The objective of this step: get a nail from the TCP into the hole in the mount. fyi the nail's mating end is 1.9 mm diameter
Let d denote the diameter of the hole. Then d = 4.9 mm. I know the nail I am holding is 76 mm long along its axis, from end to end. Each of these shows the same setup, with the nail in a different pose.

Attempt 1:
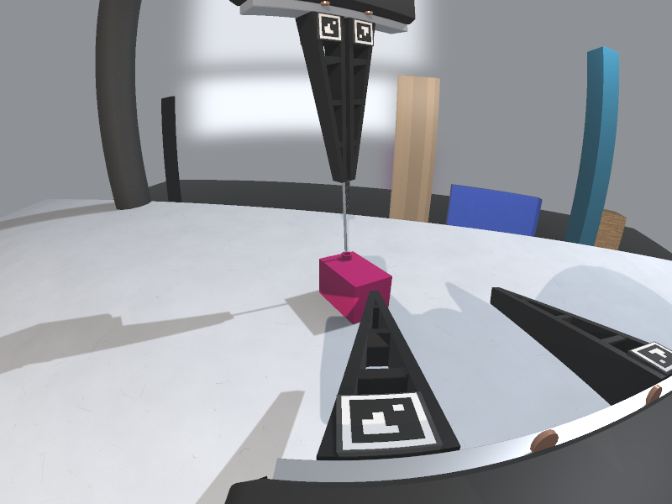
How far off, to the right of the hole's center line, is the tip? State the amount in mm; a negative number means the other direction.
-0.8
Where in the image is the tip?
(346, 252)
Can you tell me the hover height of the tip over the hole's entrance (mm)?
0.2 mm

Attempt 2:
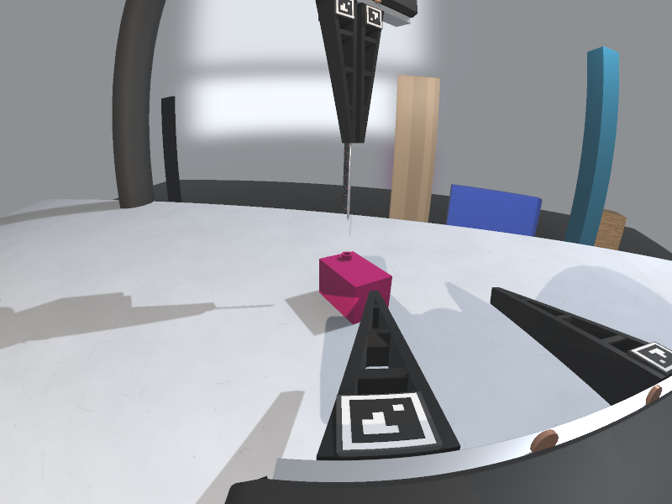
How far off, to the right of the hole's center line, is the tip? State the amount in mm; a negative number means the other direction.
-0.4
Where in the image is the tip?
(347, 220)
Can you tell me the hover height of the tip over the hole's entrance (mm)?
24.5 mm

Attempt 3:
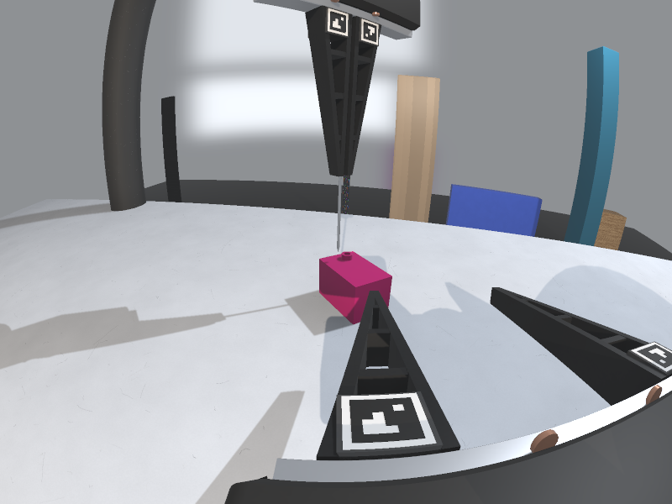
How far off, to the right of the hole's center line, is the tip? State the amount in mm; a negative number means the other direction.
-6.5
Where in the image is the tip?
(338, 251)
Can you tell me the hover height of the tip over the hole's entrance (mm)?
3.3 mm

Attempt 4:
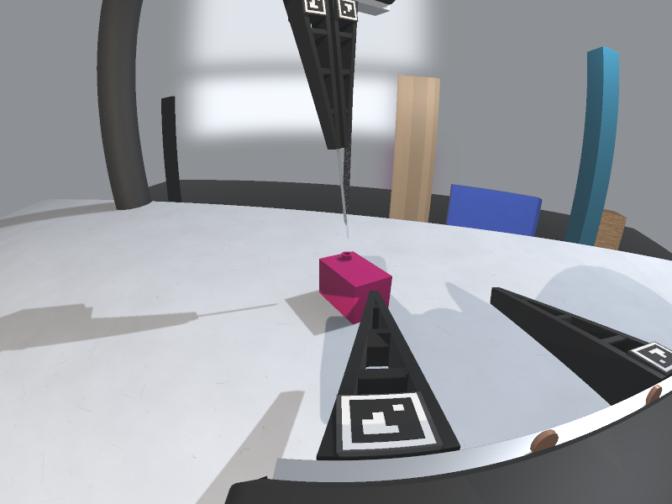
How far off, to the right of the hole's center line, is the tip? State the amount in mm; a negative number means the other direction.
-1.6
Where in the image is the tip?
(345, 225)
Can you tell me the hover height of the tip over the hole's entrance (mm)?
20.7 mm

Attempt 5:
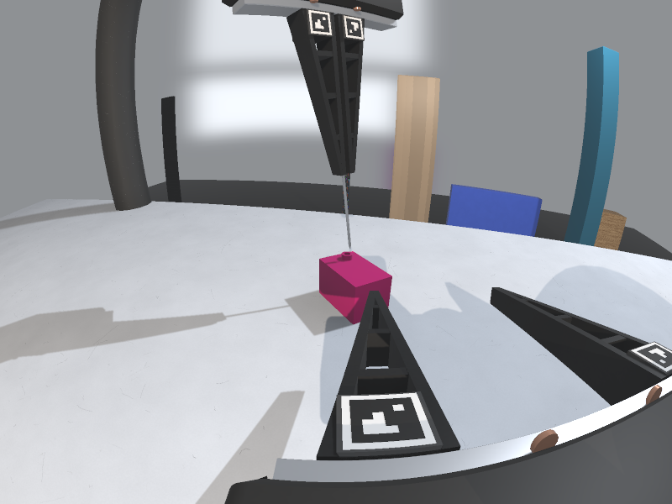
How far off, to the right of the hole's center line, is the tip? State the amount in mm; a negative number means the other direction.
2.0
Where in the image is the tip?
(350, 249)
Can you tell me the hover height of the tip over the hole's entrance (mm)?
4.5 mm

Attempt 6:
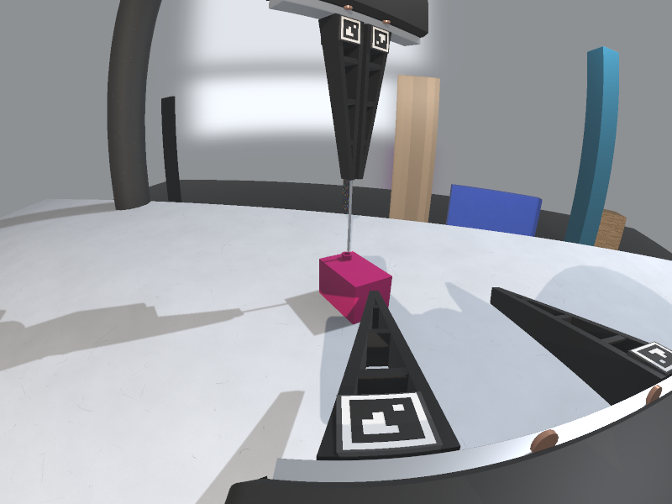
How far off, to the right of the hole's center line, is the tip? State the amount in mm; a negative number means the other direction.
0.8
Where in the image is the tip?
(348, 252)
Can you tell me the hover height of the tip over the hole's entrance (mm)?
0.2 mm

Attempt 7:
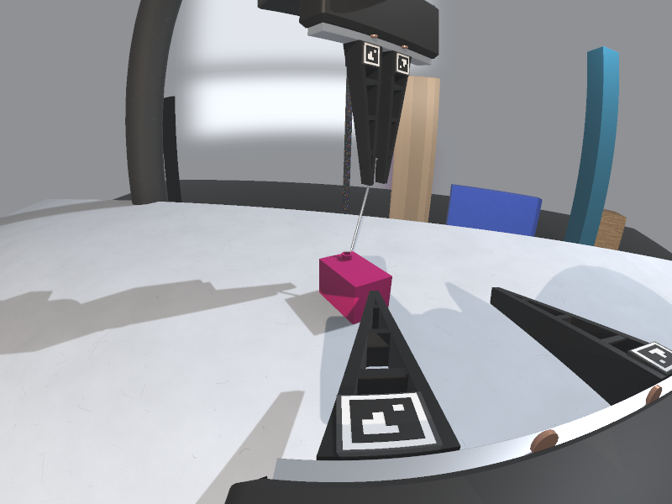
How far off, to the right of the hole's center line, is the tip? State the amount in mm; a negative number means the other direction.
2.6
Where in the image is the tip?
(350, 252)
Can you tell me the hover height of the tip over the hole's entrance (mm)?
0.2 mm

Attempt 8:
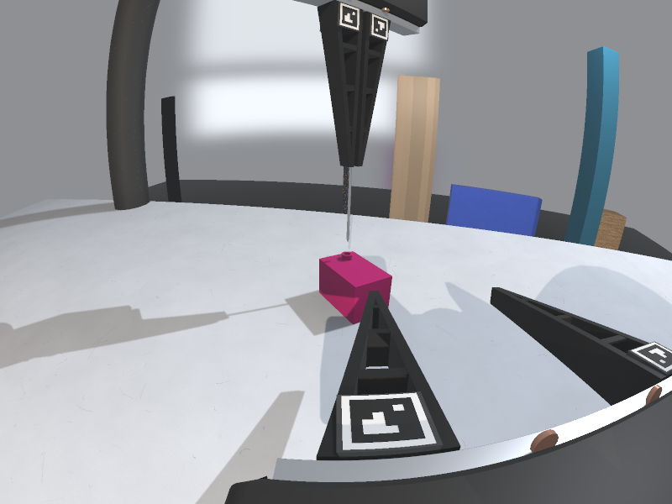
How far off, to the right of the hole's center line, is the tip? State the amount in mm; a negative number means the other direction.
0.0
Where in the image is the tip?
(347, 242)
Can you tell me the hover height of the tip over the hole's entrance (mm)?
8.9 mm
